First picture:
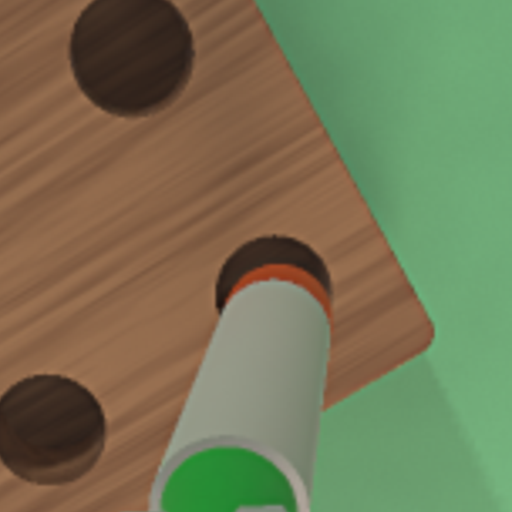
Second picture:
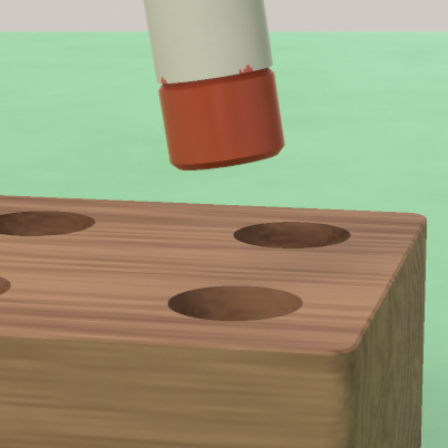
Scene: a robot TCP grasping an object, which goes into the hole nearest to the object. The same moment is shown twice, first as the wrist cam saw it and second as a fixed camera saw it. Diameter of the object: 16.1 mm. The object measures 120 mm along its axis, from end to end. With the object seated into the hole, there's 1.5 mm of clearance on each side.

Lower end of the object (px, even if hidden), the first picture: (278, 316)
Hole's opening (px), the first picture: (273, 294)
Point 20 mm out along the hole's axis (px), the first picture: (287, 317)
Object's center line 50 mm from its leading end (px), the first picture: (254, 411)
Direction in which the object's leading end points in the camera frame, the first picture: [0.08, -0.39, 0.92]
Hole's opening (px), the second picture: (235, 302)
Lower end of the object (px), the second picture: (228, 160)
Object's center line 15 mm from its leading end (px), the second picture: (211, 51)
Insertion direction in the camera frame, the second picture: [0.00, 0.95, 0.31]
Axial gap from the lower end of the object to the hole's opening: 20.1 mm
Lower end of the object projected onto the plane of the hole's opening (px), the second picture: (229, 301)
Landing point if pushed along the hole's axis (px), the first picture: (266, 293)
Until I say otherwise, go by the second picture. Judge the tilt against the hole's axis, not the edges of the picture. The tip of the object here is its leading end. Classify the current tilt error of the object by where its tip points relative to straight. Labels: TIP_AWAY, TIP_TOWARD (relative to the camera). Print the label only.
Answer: TIP_TOWARD
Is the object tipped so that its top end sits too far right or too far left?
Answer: left
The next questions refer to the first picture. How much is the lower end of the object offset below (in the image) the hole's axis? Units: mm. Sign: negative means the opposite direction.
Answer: -0.2
